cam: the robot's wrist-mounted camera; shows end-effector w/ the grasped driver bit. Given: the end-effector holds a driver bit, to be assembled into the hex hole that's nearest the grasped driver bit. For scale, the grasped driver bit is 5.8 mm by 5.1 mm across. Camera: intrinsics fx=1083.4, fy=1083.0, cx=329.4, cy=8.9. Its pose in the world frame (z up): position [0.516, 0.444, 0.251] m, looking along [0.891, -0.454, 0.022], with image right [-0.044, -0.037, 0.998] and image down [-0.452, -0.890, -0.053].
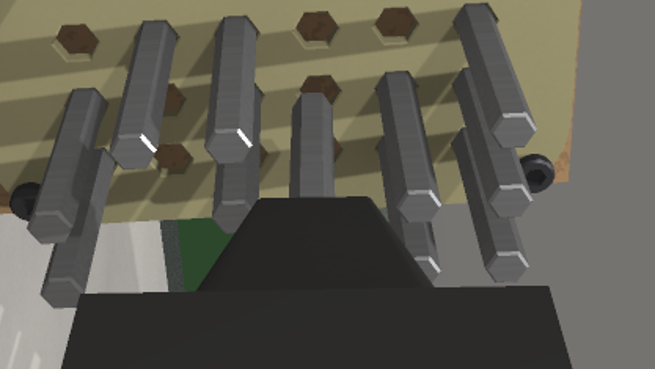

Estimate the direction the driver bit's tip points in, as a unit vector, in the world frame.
[1.00, 0.02, 0.03]

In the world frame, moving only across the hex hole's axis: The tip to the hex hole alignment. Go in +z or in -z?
+z

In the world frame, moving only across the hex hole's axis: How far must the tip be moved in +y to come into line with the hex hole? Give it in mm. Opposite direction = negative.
-1

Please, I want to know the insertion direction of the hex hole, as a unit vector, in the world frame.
[1.00, 0.00, 0.00]

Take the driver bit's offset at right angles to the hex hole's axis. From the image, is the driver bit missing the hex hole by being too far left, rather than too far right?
Yes

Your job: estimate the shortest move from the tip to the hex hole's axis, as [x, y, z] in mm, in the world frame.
[0.0, -1.5, 1.1]

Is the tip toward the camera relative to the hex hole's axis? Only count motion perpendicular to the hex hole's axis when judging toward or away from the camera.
yes

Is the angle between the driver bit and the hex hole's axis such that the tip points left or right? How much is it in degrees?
right, 2°

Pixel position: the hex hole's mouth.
[319, 93]

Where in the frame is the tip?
[312, 106]

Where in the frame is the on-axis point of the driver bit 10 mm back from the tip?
[312, 147]

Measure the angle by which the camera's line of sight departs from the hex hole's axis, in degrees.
31°

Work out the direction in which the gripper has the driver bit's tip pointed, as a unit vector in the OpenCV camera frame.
[-0.01, -0.47, 0.88]

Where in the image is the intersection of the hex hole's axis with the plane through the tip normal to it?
[320, 114]

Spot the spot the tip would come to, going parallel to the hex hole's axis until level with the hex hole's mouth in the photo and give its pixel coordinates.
[311, 85]

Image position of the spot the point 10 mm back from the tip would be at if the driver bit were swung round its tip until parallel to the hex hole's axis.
[314, 145]
